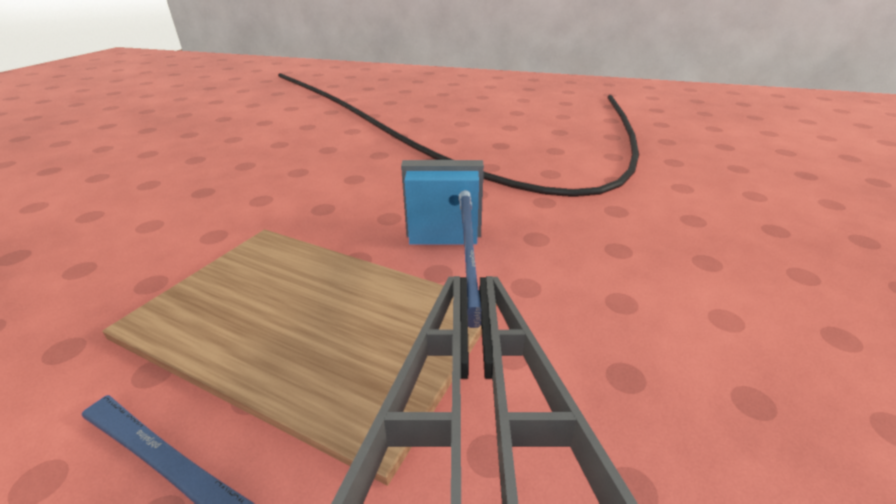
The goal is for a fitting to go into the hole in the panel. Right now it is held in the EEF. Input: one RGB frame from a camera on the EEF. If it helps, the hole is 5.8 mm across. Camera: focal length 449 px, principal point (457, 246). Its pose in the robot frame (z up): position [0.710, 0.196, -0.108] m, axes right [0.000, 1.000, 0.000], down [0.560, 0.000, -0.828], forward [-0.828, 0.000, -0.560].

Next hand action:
Shift the fitting 4.8 mm left and 3.6 mm farther from the camera. Then slide it straight in.
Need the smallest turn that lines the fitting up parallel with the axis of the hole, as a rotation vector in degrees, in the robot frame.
[0, 1, -1]
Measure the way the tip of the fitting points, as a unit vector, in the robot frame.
[-1.00, -0.02, -0.01]
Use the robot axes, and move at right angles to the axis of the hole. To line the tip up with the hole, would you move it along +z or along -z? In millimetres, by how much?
-z, 3.6 mm
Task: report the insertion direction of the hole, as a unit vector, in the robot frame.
[-1.00, 0.00, 0.00]
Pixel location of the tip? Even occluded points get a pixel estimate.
(464, 195)
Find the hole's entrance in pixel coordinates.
(454, 200)
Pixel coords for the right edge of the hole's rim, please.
(460, 200)
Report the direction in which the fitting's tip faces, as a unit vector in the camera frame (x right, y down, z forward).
[-0.02, -0.55, 0.84]
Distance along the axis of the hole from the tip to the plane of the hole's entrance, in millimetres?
2.0 mm
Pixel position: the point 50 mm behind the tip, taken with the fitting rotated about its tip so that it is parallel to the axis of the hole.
(466, 259)
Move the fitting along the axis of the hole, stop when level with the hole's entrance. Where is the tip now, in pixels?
(464, 193)
